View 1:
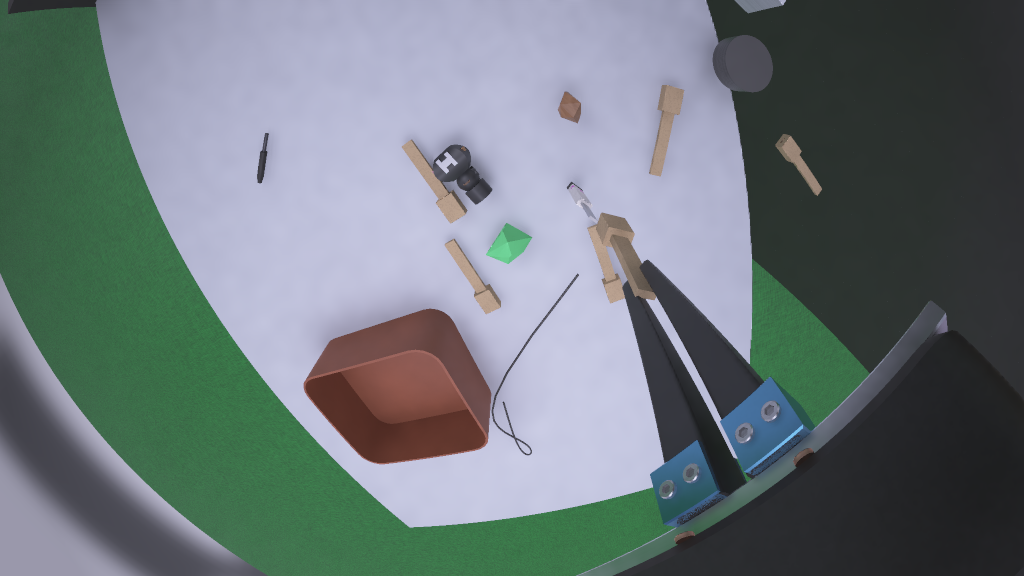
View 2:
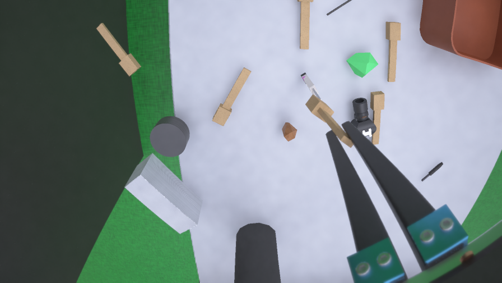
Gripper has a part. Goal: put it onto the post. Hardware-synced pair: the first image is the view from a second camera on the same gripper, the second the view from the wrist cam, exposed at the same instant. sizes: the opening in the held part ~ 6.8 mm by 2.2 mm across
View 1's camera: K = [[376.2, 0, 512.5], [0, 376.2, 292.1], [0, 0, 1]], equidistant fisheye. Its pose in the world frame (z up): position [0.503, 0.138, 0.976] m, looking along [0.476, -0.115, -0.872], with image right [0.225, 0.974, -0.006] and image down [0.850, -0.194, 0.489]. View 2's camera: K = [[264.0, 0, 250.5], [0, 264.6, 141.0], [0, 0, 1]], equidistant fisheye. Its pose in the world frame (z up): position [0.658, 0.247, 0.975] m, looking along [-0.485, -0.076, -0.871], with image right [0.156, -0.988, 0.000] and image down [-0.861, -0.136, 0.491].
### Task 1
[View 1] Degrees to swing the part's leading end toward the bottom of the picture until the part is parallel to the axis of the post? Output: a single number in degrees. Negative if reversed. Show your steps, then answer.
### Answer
Leading end at [610, 223]
50 mm back along its center line: [631, 264]
If it were straight, that would be at [633, 257]
The difference has a component of 7.5 px toward the bottom of the picture
At about 1.87 px/mm, that's 7.5 / 1.87 = 4.0 mm
Its back end leans asin(4.0 / 50) = 5° that way, so its leading end points toward the top of the picture
So: +5
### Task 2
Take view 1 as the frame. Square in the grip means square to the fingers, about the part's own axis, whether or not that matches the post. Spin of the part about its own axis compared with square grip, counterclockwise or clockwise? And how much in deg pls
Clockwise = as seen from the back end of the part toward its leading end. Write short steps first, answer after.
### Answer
Across its leading end, its midline runs from [598, 220] to [622, 226]
Square in the fingers, that would run from [600, 216] to [620, 230]
So it's rolled about 23° counterclockwise
So: counterclockwise, 23°
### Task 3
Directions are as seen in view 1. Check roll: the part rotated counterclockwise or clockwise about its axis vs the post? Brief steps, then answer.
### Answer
Across its leading end, its midline runs from [598, 220] to [622, 226]
Matched to the post, that would run from [600, 216] to [620, 230]
So it's rolled about 23° counterclockwise
So: counterclockwise
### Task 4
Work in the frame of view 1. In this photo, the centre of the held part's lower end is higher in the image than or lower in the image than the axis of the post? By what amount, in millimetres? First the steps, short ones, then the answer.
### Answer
Leading end at [610, 223], post at [593, 219]
Gap along the axis ≈ 10.8 mm
Pushed straight on, it lands at [606, 218]
Its miss has a component of 1.8 px toward the top of the picture
Scale that way ≈ 1.5 px/mm
Offset = 1.8 / 1.5 = 1.2 mm
So: higher, 1.2 mm
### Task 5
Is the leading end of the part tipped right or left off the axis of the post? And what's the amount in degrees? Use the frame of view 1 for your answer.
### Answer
0°
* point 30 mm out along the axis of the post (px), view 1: [603, 236]
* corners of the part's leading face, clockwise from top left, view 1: [600, 212], [625, 218], [619, 234], [595, 229]
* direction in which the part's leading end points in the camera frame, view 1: [0.01, -0.56, 0.83]
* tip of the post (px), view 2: [321, 102]
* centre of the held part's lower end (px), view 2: [315, 104]
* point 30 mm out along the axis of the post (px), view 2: [330, 115]
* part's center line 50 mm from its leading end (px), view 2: [334, 125]
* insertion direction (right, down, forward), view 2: [0.00, -0.49, 0.87]
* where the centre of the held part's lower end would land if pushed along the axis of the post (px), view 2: [313, 99]
